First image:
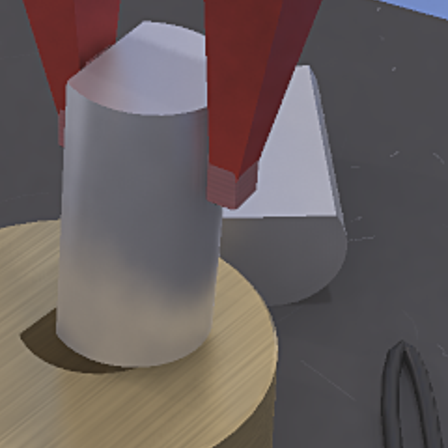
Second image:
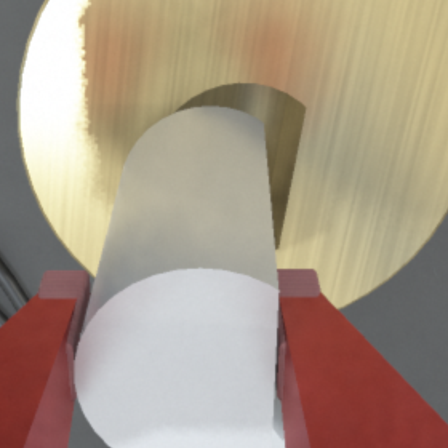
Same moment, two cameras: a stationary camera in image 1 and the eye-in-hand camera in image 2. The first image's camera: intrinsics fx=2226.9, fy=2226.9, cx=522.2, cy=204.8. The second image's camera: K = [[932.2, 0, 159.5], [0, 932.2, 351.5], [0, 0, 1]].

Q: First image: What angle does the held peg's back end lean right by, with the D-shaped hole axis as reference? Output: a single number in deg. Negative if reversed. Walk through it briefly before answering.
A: Leading end at [131, 315]
50 mm back along its center line: [144, 130]
If it were straight, that would be at [133, 133]
The difference has a component of 11.3 px right
At about 4.8 px/mm, that's 11.3 / 4.8 = 2.4 mm
Its back end leans asin(2.4 / 50) = 3° that way, so its leading end points left
Final answer: 3
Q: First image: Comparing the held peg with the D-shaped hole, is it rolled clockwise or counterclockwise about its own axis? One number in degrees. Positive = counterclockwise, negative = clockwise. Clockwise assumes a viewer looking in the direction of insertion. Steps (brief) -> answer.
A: Across its leading end, its midline runs from [77, 293] to [186, 338]
Matched to the D-shaped hole, that would run from [83, 288] to [181, 342]
So it's rolled about 8° counterclockwise
Final answer: 8
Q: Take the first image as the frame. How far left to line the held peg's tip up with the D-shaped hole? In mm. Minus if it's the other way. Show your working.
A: Leading end at [131, 315], D-shaped hole at [99, 320]
Gap along the axis ≈ 1.5 mm
Pushed straight in, it lands at [131, 320]
Its miss has a component of 32.2 px right
Scale that way ≈ 4.53 px/mm
Offset = 32.2 / 4.53 = 7.1 mm
Final answer: 7.1
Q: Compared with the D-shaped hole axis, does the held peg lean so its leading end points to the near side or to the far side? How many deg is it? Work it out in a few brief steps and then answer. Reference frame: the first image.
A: If it were straight, the held peg would be seen about 50° from end-on
It's seen about 51° from end-on
Its back end leans 51 - 50 = 1° to the far side, so its leading end points to the near side
Final answer: near side, 1 degree
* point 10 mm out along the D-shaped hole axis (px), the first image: [99, 285]
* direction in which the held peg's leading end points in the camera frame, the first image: [-0.15, 0.81, 0.57]
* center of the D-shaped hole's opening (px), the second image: [240, 174]
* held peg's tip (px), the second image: [209, 194]
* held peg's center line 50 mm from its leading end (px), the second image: [203, 323]
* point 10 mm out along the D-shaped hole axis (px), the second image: [242, 192]
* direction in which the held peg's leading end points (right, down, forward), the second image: [0.06, -0.54, 0.84]
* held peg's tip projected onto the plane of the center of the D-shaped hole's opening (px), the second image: [209, 192]
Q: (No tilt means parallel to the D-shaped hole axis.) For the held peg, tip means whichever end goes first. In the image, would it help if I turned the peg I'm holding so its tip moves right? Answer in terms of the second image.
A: No
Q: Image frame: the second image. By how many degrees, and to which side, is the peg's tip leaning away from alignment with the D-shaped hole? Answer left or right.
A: 2 degrees, right
